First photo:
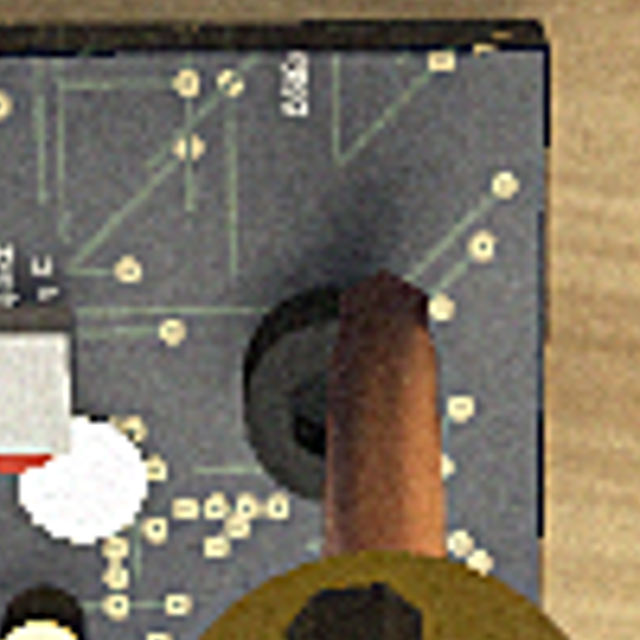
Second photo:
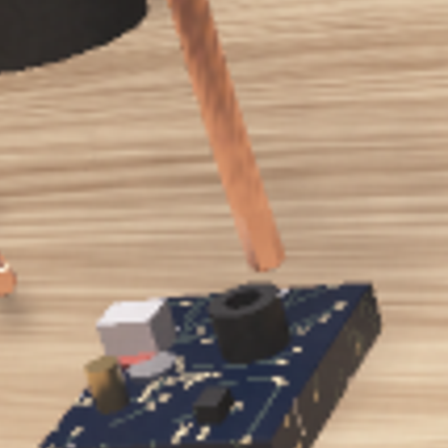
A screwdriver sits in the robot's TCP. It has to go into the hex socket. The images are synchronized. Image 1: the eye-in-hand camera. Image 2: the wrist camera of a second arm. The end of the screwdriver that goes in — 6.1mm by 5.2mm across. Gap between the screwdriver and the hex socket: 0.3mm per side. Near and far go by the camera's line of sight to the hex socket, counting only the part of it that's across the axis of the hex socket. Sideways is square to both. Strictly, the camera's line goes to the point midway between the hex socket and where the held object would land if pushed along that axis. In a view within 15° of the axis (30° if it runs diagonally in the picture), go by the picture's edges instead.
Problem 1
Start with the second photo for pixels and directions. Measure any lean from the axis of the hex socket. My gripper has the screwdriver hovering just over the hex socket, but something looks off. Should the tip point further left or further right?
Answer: Further left.

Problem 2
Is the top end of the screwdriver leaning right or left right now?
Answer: Left

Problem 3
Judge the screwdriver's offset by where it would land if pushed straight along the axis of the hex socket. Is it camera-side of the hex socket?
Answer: No.
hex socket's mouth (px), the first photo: (339, 413)
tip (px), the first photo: (384, 317)
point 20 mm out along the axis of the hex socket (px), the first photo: (351, 516)
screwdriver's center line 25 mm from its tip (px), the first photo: (384, 442)
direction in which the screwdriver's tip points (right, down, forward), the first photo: [0.00, -0.38, 0.93]
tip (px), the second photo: (268, 265)
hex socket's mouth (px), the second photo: (242, 299)
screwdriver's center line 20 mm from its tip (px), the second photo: (231, 149)
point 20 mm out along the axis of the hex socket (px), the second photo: (209, 181)
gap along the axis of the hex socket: 2 mm
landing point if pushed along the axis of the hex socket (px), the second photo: (272, 278)
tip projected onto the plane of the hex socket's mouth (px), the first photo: (382, 306)

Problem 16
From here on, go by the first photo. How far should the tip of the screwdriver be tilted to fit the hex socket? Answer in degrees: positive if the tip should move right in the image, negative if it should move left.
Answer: -2.5°

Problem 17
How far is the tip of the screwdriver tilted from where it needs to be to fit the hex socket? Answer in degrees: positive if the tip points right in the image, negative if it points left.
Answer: +2.5°
